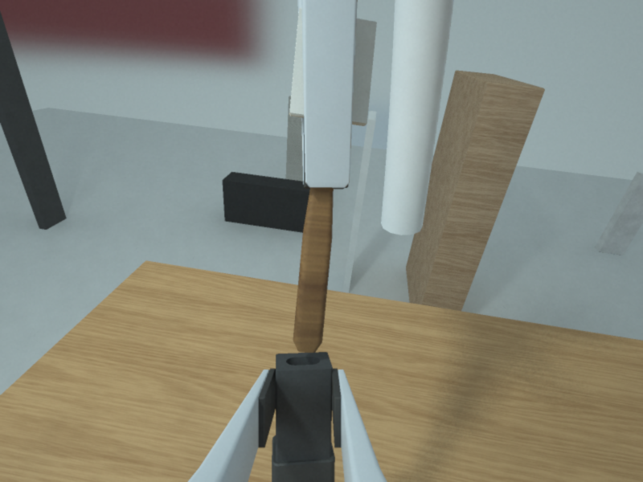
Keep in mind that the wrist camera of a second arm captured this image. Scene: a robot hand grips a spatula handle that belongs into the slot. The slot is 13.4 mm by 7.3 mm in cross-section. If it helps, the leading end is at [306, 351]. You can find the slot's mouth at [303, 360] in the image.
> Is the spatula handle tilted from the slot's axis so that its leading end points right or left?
left
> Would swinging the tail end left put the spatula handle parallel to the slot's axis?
yes
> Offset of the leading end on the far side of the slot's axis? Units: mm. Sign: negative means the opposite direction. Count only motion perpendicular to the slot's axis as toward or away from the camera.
-1.2
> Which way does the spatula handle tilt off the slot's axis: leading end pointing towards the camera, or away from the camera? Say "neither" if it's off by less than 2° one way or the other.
towards
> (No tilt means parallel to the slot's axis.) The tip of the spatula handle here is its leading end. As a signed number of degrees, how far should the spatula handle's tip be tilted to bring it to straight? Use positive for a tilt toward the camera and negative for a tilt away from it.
-4°
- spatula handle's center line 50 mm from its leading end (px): [318, 223]
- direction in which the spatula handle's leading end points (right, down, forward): [-0.09, 1.00, 0.02]
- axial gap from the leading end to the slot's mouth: 4.5 mm
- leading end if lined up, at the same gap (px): [303, 349]
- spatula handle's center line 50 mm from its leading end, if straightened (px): [307, 222]
